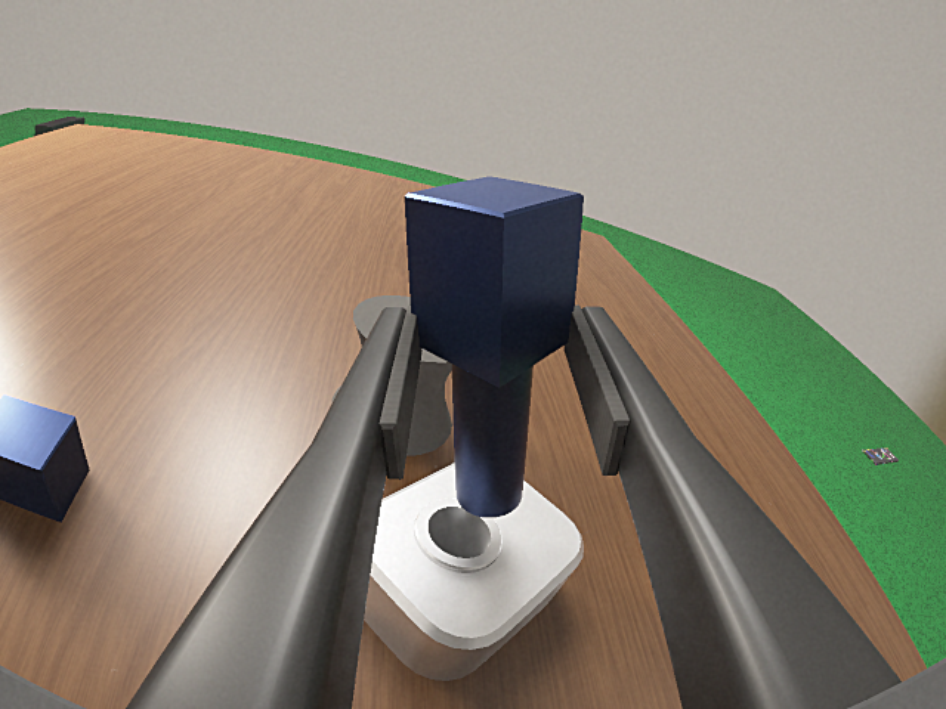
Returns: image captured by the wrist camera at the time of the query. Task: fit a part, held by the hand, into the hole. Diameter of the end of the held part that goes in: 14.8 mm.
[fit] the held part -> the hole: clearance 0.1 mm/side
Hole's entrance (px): x=459, y=531
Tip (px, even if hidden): x=488, y=498
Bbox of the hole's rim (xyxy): [427, 506, 491, 558]
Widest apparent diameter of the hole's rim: 66 px
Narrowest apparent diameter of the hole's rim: 48 px
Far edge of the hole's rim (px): x=470, y=510
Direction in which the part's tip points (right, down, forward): [0.00, 0.86, 0.51]
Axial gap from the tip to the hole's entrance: 9 mm
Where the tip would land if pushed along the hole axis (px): x=477, y=521
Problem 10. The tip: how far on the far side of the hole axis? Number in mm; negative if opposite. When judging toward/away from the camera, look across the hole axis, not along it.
5
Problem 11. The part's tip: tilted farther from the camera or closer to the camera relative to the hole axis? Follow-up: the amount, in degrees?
6 degrees farther
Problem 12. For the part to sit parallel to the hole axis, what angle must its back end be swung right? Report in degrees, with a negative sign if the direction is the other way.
16
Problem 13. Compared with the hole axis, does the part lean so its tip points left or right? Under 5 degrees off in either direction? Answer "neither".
Right
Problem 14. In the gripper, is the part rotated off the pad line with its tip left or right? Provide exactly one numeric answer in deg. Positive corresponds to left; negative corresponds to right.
0
